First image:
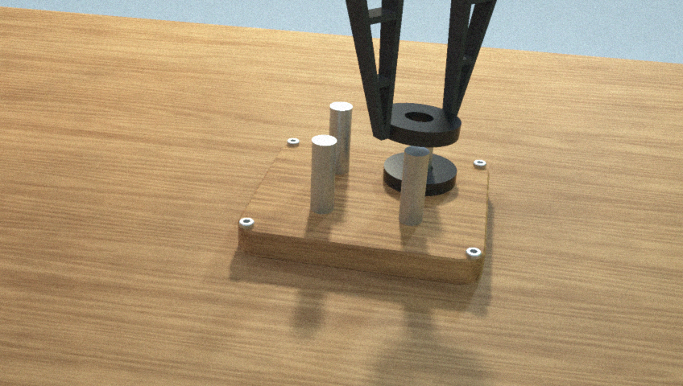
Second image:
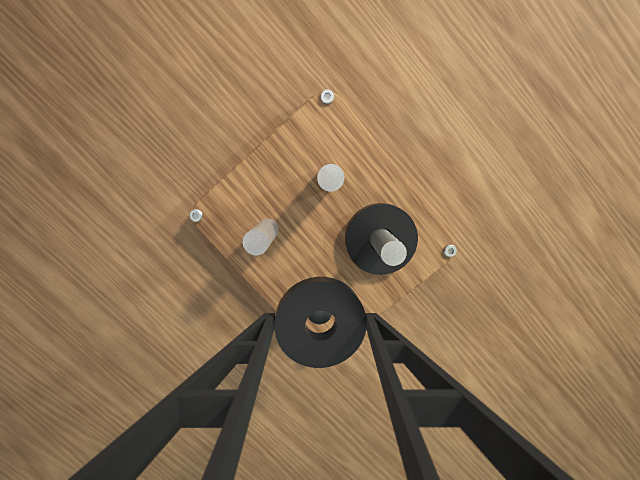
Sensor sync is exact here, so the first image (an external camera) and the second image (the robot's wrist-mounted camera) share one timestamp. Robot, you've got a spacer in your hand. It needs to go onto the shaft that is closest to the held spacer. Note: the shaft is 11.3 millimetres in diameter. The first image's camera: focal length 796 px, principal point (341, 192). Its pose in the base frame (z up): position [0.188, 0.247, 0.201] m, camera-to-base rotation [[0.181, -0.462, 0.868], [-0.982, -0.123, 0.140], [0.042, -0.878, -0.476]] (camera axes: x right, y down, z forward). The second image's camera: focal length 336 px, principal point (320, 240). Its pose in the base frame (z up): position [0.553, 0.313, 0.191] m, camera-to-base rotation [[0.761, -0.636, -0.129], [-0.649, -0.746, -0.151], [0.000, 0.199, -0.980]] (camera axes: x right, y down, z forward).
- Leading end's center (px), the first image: (416, 131)
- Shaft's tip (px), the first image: (417, 151)
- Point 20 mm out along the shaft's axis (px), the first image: (421, 109)
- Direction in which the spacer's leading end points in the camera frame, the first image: [-0.10, 0.90, 0.42]
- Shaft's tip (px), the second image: (319, 312)
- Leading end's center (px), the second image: (319, 318)
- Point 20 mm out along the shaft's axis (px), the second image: (319, 333)
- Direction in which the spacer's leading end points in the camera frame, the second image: [-0.08, -0.19, 0.98]
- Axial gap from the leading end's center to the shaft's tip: 9.0 mm
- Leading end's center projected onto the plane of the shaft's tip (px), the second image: (319, 310)
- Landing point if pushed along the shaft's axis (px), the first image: (415, 149)

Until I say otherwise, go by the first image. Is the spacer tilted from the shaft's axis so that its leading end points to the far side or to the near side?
Near side

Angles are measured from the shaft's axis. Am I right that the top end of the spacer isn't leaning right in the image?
No

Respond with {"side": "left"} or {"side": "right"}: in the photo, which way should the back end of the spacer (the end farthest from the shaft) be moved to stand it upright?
{"side": "left"}
